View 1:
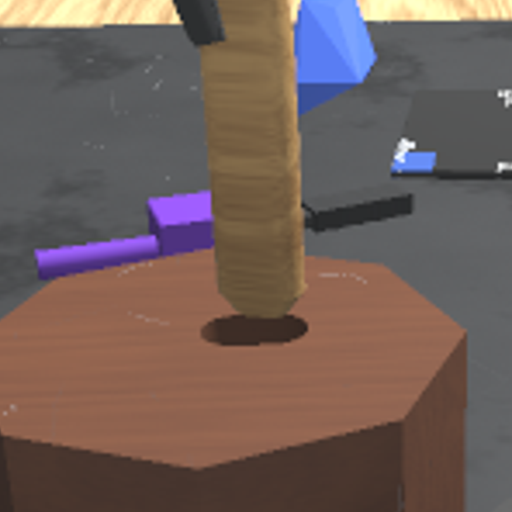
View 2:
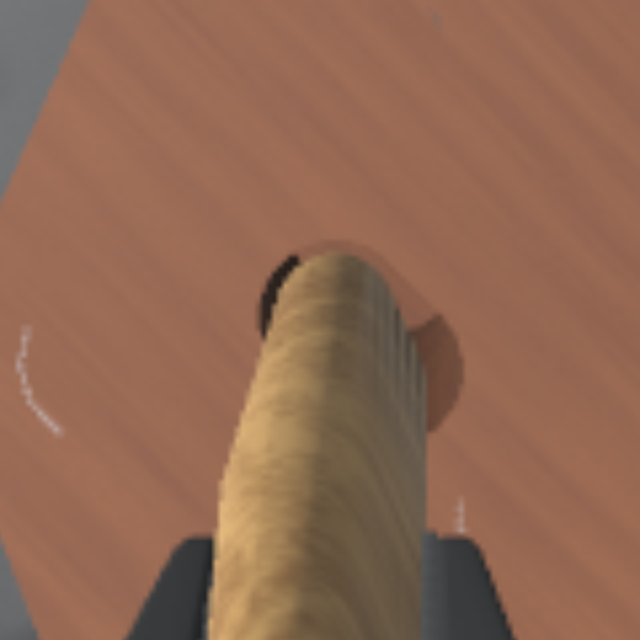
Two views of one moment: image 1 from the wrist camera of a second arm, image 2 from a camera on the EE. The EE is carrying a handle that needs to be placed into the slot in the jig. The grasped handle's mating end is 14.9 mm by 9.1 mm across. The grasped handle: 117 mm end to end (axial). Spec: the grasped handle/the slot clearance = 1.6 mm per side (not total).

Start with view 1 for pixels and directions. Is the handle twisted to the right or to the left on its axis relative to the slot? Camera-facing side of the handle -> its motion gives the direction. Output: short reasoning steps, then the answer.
Across its leading end, its midline runs from (237,307) to (287,313)
Matched to the slot, that would run from (235,311) to (289,309)
So it's rolled about 20° to the left
Answer: left
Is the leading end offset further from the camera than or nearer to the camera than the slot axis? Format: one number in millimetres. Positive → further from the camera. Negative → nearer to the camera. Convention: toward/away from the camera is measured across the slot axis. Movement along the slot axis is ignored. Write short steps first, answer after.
View 1: leading end at (262,310), slot at (254,329)
View 2: leading end at (352,334), slot at (361,343)
Let g be the gap along the axis, d the offset away from view 1's camera, and s the offset to the right in view 1
s ≈ 1.6 mm
In view 1 it looks 3.1 mm out along the axis: 0.91 g + 0.42 d = 3.1
In view 2 it looks -0.6 mm out along the axis: 0.26 g + 0.77 d - 0.58 s = -0.6
Solving: g = 3.8 mm, d = -0.9 mm
Answer: -0.9
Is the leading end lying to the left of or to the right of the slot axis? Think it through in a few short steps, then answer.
Leading end at (262,310), slot at (254,329)
Gap along the axis ≈ 3.8 mm
Pushed straight in, it lands at (263,331)
Its miss has a component of 9.4 px to the right
Scale that way ≈ 5.97 px/mm
Offset = 9.4 / 5.97 = 1.6 mm
Answer: right
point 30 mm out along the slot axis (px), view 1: (243,157)
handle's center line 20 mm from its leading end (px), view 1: (255,196)
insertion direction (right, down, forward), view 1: [0.04, 0.88, 0.47]
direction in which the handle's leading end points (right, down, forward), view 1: [0.04, 0.88, 0.47]
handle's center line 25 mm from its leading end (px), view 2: (339,435)
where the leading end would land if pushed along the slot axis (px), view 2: (354,321)
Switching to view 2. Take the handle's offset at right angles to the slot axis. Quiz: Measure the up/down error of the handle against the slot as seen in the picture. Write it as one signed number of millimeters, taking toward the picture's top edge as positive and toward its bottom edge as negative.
+1.8 mm
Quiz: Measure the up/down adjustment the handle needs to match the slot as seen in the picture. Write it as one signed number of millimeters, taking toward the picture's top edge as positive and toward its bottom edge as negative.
-1.8 mm
